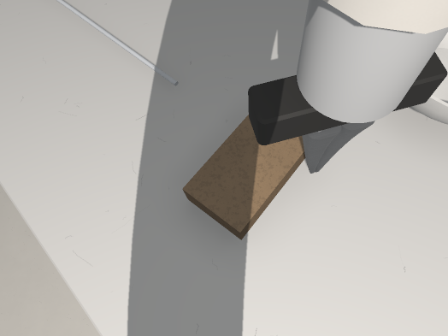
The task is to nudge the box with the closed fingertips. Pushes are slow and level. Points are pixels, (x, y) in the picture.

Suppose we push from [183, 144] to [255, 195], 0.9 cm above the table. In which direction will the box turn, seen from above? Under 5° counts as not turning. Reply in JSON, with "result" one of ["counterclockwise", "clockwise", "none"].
{"result": "counterclockwise"}
